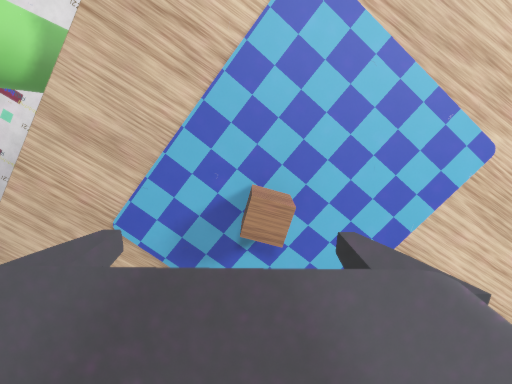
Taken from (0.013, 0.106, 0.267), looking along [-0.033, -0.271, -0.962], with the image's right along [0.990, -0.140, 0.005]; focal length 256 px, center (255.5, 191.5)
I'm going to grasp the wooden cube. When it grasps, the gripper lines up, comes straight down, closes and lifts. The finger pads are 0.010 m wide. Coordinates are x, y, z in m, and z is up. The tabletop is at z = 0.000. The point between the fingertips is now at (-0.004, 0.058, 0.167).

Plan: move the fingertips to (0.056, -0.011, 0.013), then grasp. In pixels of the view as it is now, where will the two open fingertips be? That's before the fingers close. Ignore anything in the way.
(266, 225) and (352, 226)

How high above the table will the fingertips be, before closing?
0.013 m

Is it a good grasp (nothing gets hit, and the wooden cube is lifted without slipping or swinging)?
No
